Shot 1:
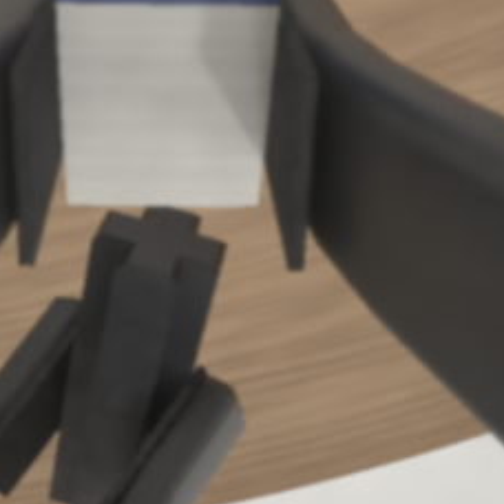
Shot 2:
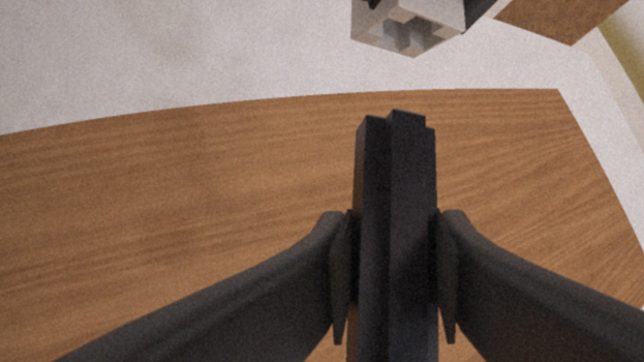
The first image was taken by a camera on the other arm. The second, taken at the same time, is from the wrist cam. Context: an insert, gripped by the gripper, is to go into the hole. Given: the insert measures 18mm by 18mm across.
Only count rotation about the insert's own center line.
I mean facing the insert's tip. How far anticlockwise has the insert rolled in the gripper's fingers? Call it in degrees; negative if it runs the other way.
+21

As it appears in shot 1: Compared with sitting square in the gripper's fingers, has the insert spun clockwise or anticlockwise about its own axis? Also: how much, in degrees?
Anticlockwise, 21°

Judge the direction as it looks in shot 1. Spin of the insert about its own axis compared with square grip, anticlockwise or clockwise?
Anticlockwise
